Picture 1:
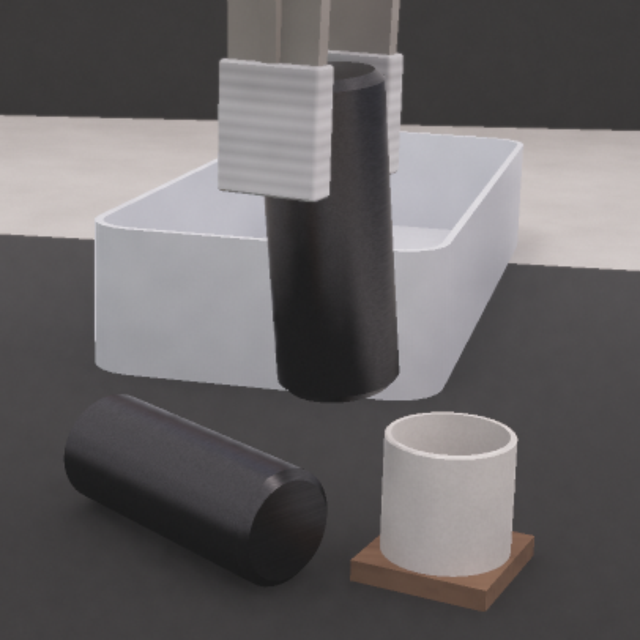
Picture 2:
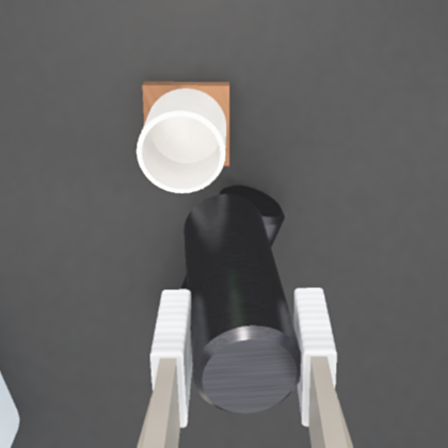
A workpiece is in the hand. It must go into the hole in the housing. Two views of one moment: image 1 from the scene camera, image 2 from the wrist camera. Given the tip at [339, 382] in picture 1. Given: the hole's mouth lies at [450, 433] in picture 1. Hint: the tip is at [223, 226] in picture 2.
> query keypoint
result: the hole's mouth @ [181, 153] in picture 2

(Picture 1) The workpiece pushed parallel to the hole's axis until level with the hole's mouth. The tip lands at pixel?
[337, 437]
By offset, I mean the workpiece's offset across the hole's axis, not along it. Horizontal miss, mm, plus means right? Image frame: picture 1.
-25.0 mm
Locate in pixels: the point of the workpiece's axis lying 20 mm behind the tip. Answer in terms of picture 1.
[333, 295]
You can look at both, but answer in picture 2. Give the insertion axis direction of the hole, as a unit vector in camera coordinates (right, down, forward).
[0.00, -0.35, 0.93]
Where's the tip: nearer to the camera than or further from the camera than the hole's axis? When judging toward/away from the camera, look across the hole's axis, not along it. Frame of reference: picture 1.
Nearer
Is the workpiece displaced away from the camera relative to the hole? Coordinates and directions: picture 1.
No
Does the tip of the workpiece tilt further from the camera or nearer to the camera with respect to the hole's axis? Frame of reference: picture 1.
Further
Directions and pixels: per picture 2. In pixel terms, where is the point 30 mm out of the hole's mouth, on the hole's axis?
[172, 191]
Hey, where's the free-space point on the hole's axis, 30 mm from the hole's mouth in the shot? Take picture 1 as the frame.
[457, 303]
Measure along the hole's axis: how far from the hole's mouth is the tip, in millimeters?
12.6 mm
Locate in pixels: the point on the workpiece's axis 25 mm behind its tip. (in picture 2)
[231, 270]
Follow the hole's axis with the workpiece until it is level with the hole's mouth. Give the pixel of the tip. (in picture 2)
[224, 209]
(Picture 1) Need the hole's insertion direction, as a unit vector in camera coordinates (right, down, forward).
[-0.05, 0.98, 0.20]
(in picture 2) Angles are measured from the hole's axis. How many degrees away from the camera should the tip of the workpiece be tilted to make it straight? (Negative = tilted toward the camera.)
2°
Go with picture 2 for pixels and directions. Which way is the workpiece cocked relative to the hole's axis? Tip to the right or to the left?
Left
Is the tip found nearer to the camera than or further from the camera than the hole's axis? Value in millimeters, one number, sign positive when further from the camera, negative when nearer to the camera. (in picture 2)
+19.1
